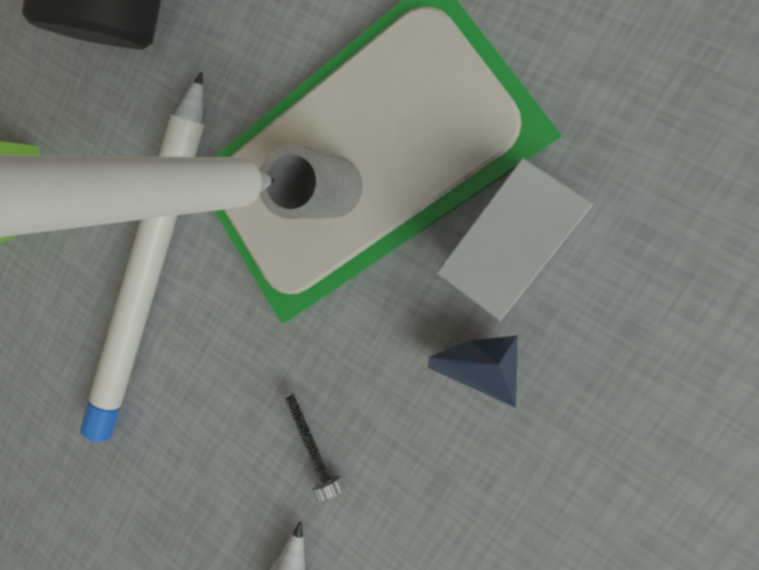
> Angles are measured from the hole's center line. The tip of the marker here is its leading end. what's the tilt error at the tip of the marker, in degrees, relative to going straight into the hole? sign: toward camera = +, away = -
+3°

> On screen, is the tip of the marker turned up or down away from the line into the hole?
up

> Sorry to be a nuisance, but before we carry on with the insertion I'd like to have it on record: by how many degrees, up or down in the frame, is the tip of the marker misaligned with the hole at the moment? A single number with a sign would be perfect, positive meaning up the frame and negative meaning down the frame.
+5°

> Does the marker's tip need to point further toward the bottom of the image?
Yes

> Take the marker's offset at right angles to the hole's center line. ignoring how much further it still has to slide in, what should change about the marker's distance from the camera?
make it closer

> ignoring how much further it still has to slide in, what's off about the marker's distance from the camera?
it's too far
